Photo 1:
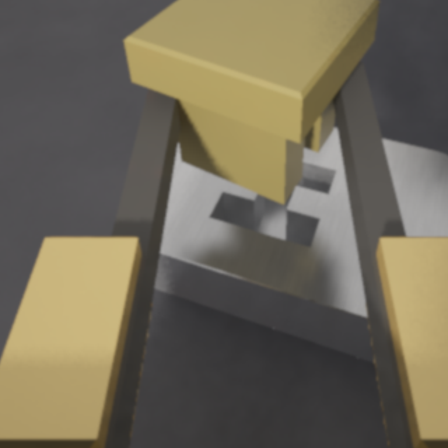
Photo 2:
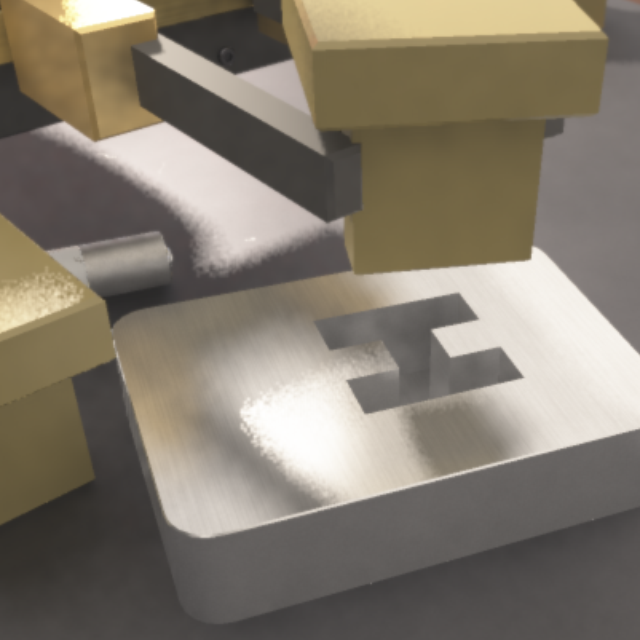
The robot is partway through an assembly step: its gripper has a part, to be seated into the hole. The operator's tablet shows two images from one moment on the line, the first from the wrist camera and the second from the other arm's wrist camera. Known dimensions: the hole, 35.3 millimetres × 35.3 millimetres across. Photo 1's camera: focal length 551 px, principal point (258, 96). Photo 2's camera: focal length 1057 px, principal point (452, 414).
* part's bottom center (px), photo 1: (259, 147)
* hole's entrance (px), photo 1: (275, 192)
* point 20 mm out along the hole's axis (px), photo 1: (276, 152)
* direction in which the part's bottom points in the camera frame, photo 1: [0.01, 0.78, 0.63]
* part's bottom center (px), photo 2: (425, 226)
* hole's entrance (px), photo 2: (415, 348)
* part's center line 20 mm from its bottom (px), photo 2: (427, 134)
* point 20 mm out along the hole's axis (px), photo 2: (416, 268)
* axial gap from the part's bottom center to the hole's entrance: 2.61 cm
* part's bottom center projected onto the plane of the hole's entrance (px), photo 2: (422, 331)
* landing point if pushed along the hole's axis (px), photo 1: (259, 201)
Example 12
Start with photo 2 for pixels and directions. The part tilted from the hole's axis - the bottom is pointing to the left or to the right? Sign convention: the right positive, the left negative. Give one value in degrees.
-1
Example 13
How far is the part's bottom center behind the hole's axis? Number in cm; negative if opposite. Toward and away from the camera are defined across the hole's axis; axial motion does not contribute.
0.66
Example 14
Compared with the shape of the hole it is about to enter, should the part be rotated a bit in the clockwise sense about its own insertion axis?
No
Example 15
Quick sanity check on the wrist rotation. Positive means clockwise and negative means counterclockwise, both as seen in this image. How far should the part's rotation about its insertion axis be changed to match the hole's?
-10°
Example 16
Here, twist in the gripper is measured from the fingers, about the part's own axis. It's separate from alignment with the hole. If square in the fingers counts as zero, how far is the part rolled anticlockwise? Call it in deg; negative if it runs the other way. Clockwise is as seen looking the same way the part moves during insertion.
-29
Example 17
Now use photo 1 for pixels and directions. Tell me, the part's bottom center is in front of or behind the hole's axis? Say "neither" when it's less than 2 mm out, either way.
in front
